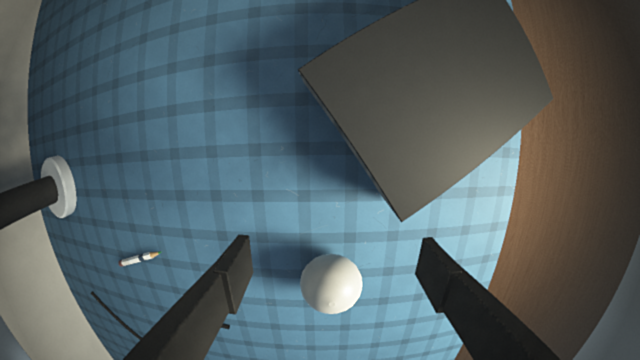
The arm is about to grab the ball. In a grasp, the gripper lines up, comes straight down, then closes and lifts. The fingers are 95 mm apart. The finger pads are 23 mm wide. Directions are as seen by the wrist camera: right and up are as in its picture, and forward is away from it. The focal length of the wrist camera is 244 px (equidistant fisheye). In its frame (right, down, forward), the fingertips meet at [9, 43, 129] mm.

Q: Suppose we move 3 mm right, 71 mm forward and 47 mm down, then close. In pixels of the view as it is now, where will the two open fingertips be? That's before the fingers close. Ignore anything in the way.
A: [279, 281] and [386, 281]

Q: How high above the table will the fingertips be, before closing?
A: 32 mm

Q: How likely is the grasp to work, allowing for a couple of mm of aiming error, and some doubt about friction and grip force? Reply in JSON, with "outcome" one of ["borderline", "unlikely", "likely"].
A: {"outcome": "likely"}
